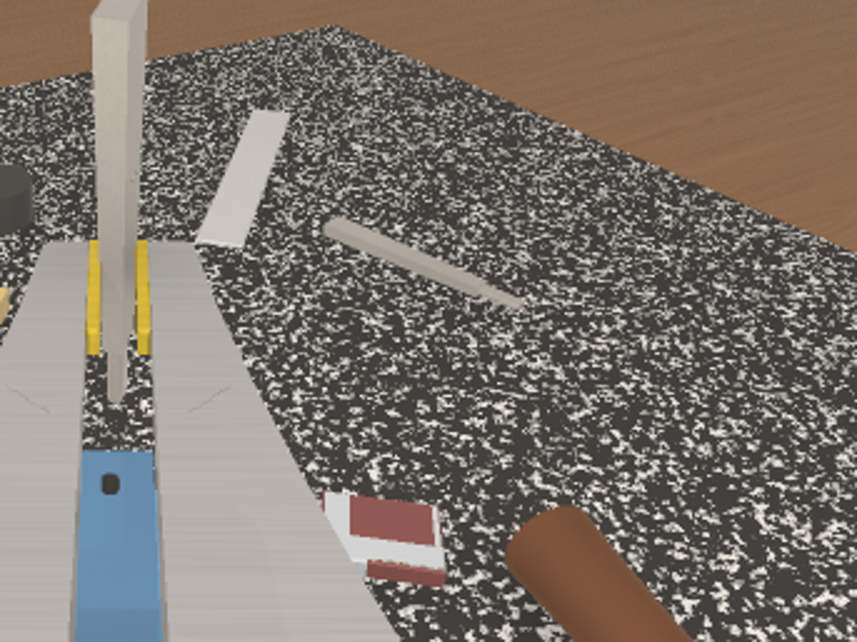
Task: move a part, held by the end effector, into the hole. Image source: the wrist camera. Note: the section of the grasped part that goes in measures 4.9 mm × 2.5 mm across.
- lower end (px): x=117, y=393
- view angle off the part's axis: 40 degrees
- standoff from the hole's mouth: 20 mm
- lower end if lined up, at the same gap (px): x=109, y=391
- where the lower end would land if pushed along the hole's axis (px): x=117, y=486
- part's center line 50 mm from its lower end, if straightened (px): x=116, y=108

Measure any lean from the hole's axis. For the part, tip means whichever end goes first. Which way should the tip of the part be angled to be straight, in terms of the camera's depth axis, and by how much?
Toward the camera, 12°

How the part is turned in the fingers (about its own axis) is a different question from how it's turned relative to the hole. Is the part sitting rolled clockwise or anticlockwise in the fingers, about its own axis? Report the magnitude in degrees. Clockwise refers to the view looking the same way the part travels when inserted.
Unclear from this view: somewhere between 34 degrees clockwise and 4 degrees clockwise. A closer look or another angle would help.

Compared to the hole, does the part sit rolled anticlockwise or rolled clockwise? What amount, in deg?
Unclear from this view: probably between 32 degrees clockwise and 2 degrees clockwise. A closer look or another angle would help.

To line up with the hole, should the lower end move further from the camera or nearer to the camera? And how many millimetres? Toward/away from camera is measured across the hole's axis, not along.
further, 1 mm

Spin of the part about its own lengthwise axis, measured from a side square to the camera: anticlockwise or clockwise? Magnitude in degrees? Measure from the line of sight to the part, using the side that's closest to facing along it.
Can't tell exactly from this view: probably between 30 degrees clockwise and 0 degrees. A closer look or another angle would help.

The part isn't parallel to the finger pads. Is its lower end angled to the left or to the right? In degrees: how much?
0 degrees
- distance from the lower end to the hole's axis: 1 mm
